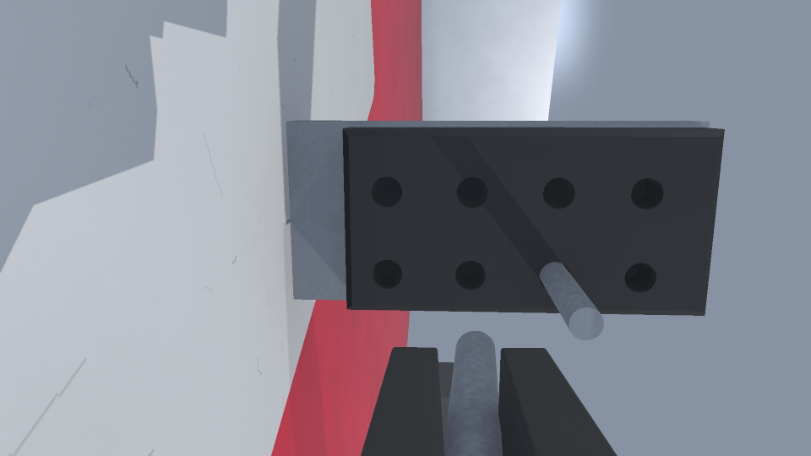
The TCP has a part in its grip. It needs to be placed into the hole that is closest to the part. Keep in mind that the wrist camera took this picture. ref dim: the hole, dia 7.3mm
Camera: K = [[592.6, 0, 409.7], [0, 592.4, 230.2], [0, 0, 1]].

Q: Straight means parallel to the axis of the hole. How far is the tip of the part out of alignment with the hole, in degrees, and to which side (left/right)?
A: 3.1 degrees, right
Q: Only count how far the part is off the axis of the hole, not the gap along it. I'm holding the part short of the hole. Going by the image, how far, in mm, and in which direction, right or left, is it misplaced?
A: 1 mm, left
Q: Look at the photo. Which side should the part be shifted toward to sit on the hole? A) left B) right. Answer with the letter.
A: B
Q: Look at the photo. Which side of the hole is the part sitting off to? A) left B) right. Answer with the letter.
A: A
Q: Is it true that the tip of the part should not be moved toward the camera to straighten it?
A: No
